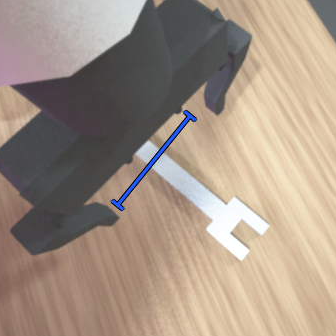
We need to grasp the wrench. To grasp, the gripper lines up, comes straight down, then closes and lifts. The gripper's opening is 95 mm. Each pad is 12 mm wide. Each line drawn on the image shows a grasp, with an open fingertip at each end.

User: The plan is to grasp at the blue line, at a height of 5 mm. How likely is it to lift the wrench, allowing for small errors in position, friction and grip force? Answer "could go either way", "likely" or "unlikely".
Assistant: likely
